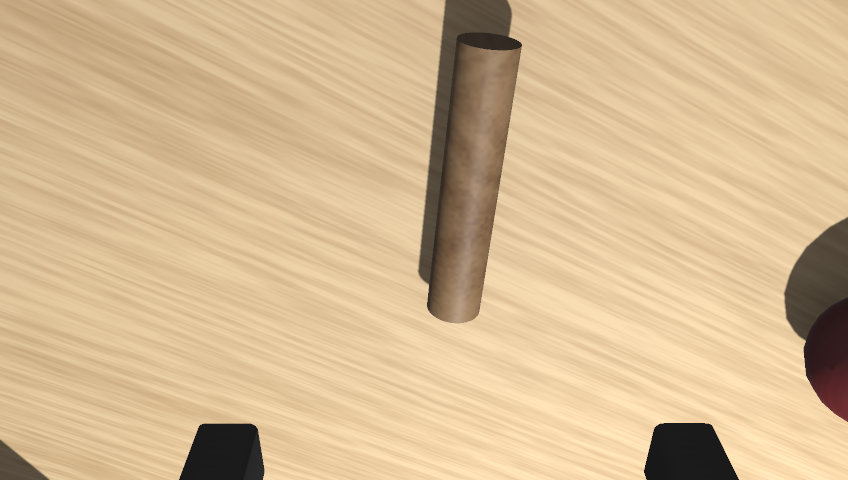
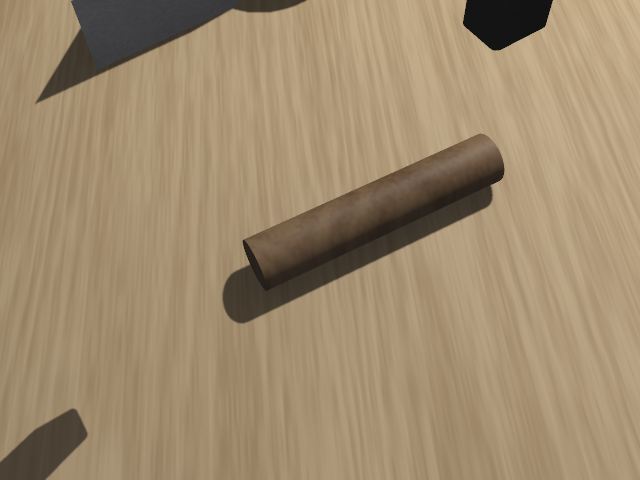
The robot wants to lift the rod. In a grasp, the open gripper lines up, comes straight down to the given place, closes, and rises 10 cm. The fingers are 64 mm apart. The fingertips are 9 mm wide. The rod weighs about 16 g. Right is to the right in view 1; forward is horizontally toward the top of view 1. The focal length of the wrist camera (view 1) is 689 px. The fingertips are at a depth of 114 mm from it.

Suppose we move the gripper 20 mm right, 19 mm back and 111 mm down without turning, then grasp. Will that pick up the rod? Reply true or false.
false
